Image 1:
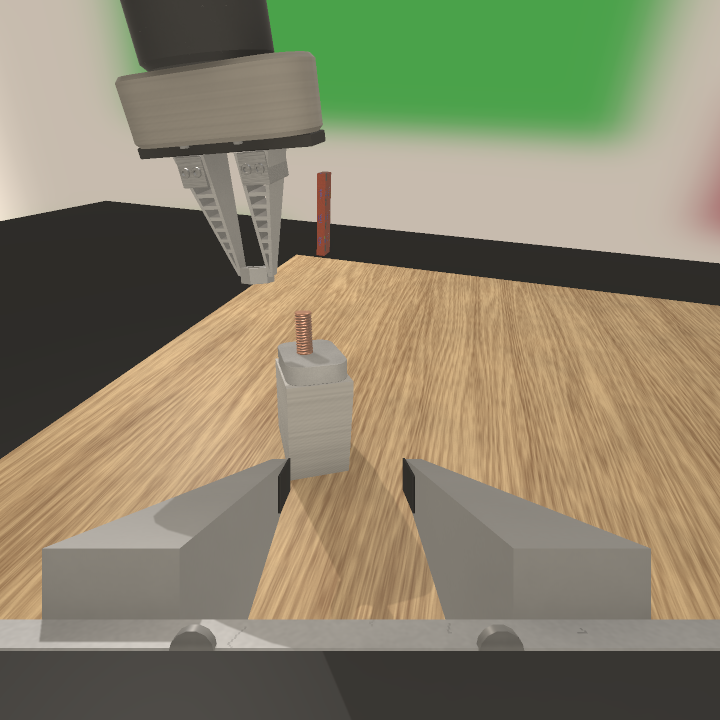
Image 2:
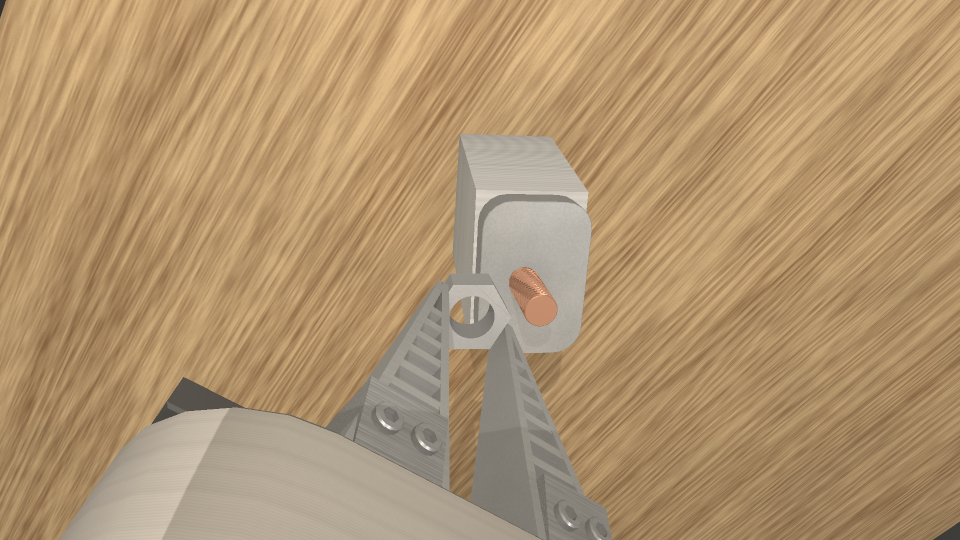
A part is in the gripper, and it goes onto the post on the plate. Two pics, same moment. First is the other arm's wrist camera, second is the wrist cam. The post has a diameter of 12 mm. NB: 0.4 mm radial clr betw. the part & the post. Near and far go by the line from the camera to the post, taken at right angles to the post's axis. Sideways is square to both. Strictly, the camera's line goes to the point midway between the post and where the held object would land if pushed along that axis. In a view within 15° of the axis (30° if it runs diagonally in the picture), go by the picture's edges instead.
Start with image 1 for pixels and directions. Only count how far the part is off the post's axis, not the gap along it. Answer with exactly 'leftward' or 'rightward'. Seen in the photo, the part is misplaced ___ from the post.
leftward
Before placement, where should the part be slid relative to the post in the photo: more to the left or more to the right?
It should be slid more to the right.
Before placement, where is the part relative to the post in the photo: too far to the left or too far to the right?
It's too far to the left.
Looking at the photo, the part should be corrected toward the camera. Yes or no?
Yes
